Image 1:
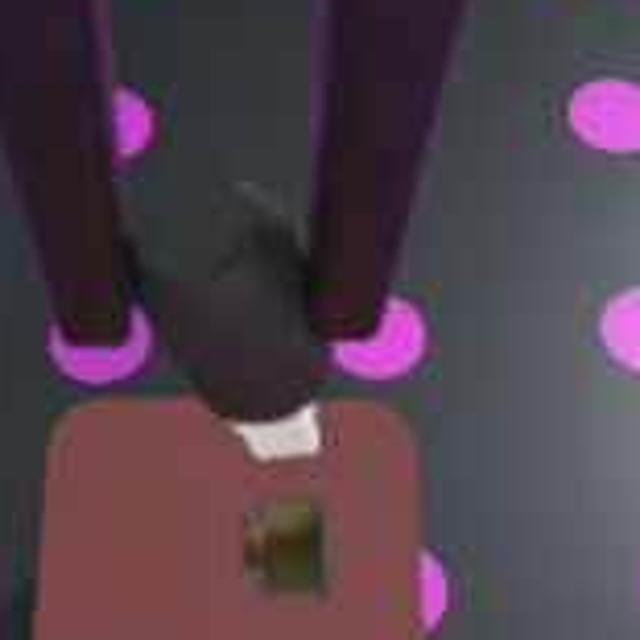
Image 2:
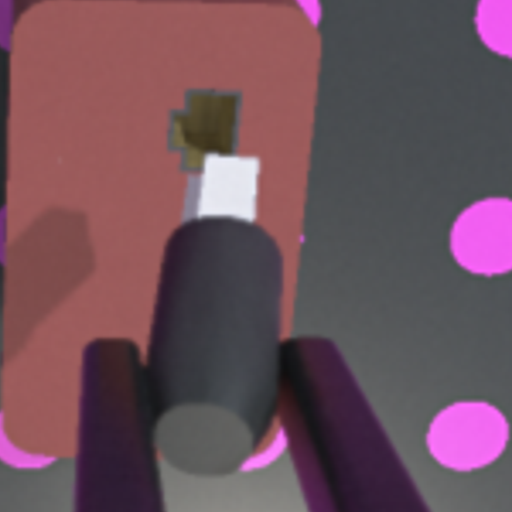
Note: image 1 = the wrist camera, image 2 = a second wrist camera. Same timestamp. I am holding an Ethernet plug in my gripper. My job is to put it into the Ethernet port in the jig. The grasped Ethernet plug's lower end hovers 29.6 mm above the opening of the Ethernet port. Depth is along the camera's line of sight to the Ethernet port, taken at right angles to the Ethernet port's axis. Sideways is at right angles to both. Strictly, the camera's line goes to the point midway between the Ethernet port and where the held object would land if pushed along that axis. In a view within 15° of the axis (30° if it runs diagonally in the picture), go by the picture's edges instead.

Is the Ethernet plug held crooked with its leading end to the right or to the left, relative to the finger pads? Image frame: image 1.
right
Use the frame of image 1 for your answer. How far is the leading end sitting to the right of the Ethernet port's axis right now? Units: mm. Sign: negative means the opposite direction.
-2
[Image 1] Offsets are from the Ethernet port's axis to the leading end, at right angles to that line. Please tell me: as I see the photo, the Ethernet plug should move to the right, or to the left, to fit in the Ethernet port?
To the right
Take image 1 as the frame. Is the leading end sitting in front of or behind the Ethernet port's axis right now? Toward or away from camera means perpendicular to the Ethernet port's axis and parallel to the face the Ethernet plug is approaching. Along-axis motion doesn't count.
behind
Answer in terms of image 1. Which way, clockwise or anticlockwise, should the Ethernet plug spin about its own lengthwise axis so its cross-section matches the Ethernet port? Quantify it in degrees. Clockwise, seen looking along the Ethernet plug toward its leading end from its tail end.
2° clockwise
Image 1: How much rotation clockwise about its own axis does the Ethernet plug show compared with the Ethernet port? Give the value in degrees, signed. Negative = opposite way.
-2
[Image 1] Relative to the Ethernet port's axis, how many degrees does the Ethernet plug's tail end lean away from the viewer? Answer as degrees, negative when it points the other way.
-12
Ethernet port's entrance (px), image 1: x=293, y=545
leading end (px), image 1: x=285, y=404
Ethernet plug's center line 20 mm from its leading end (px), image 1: x=251, y=339
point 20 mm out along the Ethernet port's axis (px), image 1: x=298, y=469
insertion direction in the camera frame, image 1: [0.02, 0.51, 0.86]
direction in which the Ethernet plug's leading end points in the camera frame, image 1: [0.21, 0.33, 0.92]
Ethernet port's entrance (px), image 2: x=210, y=131
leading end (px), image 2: x=229, y=193
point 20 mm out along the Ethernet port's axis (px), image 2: x=229, y=184
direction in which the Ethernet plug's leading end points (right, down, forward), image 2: [0.20, -0.49, 0.85]
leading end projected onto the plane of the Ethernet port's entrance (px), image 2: x=201, y=113
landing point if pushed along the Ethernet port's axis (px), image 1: x=280, y=524
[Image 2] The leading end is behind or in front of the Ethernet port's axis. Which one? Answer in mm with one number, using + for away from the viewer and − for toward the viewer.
-3
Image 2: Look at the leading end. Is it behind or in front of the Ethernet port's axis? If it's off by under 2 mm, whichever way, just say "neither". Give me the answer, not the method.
in front
